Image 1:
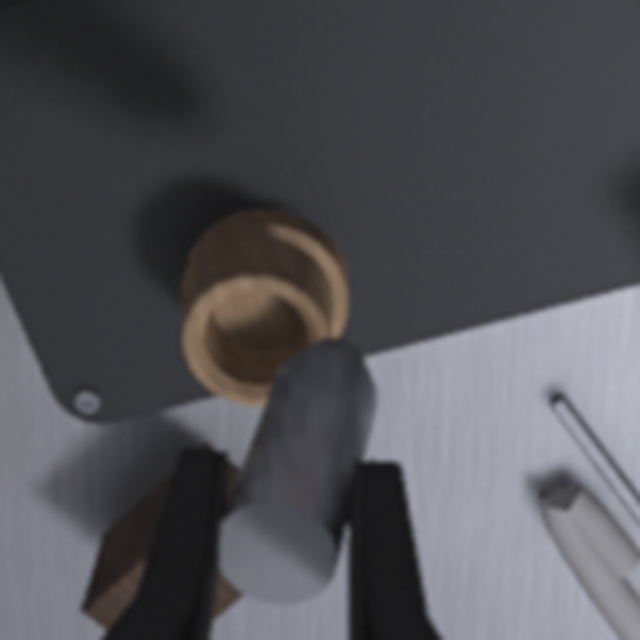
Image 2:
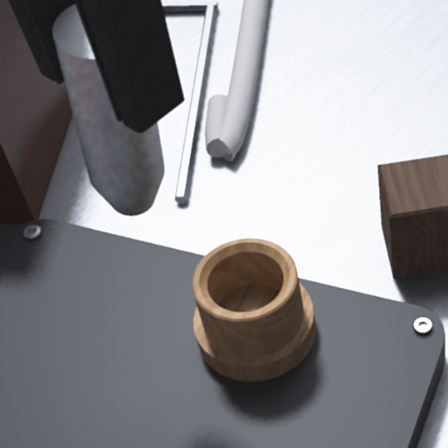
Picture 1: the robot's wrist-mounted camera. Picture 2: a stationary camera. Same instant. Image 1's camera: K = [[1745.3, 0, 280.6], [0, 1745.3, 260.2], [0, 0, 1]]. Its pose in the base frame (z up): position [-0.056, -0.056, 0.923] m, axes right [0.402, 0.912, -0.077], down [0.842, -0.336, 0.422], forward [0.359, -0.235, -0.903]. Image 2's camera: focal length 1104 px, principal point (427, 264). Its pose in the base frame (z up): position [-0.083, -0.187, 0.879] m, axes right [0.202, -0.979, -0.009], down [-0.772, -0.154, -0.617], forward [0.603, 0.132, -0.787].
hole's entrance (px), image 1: (255, 343)
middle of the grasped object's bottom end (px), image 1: (334, 364)
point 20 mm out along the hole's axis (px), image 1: (242, 413)
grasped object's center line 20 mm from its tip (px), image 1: (309, 447)
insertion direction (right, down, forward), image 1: [0.08, -0.42, 0.90]
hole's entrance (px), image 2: (244, 277)
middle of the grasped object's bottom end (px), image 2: (133, 199)
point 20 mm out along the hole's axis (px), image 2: (229, 212)
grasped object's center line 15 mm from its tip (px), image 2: (121, 144)
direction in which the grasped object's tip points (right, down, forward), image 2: [-0.09, 0.58, 0.81]
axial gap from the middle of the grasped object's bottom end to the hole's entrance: 25.8 mm
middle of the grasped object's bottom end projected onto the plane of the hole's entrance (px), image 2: (161, 284)
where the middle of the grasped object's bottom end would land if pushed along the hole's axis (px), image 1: (343, 276)
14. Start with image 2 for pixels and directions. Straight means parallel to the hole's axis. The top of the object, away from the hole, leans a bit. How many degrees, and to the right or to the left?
4.3° to the right
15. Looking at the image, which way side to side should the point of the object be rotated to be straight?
Right
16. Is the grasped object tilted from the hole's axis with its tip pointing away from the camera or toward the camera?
away
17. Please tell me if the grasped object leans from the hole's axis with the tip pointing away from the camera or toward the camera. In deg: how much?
4.1 deg away
